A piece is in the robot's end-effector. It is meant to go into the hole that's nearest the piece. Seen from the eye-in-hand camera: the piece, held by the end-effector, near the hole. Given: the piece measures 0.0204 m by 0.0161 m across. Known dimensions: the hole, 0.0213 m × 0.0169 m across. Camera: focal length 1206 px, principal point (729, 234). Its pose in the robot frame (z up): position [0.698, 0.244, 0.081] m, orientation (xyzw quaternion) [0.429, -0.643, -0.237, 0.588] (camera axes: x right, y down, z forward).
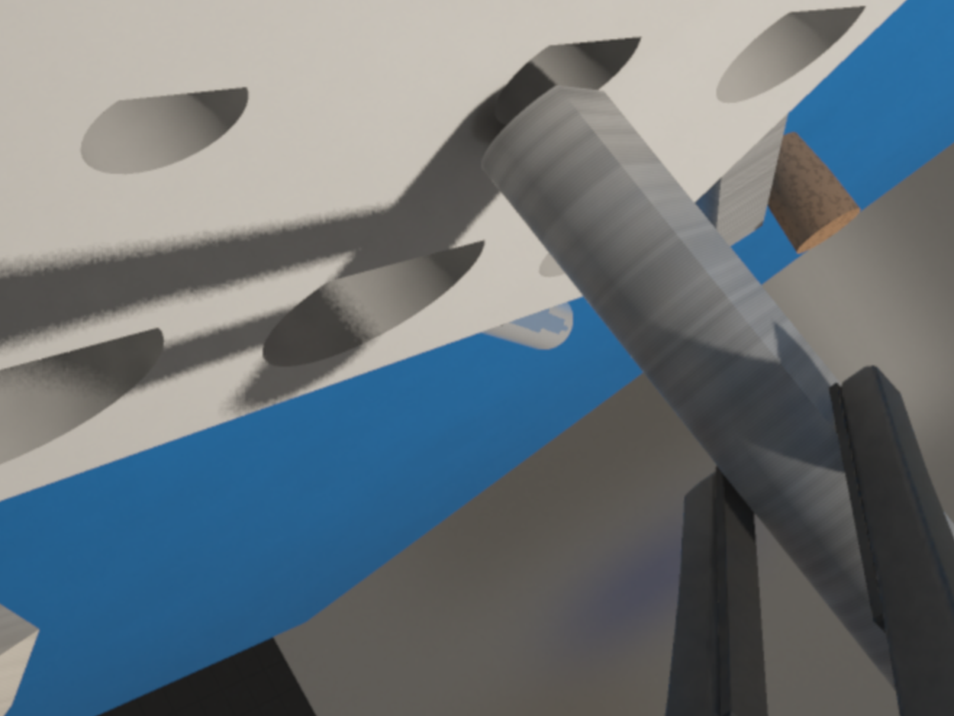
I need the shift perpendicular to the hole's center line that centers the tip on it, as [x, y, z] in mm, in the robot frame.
[1.9, -5.2, 0.0]

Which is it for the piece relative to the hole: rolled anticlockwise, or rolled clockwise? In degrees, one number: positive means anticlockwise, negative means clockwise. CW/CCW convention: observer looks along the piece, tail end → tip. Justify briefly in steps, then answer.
Across its tip, its midline runs from (503, 160) to (594, 76)
Matched to the hole, that would run from (515, 157) to (583, 78)
So it's rolled about 21° clockwise
=> -21

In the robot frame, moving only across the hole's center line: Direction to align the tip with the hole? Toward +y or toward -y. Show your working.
Move to the right ≈ 5.4 mm, along [0.15, -0.99, 0.00]
Move away from the viewer ≈ -1.1 mm, along [-0.99, -0.15, 0.00]
y: 5.4 × -0.99 + -1.1 × -0.15 = -5.2 mm
=> -y

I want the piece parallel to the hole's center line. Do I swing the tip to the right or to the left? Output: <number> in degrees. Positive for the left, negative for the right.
-5

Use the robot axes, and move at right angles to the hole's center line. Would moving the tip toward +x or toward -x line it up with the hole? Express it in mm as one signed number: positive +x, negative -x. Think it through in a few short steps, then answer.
Move to the right ≈ 5.4 mm, along [0.15, -0.99, 0.00]
Move away from the viewer ≈ -1.1 mm, along [-0.99, -0.15, 0.00]
x: 5.4 × 0.15 + -1.1 × -0.99 = 1.9 mm
=> 1.9

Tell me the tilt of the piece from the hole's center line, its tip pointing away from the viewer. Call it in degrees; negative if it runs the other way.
-6

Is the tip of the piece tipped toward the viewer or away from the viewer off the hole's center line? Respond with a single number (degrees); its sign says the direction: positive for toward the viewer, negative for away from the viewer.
6

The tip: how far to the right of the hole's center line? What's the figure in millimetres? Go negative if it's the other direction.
-5.4

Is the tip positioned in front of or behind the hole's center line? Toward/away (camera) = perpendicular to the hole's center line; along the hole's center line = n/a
behind

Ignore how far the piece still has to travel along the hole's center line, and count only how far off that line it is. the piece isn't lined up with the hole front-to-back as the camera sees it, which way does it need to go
forward, toward the camera

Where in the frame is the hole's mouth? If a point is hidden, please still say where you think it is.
(569, 73)

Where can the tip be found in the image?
(548, 118)

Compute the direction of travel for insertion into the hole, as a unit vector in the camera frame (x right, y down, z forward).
[-0.55, -0.81, 0.20]

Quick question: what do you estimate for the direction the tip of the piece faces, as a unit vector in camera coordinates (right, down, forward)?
[-0.63, -0.77, 0.09]

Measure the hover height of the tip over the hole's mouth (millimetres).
3.1 mm

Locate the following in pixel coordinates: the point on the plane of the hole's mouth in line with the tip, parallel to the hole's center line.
(535, 99)
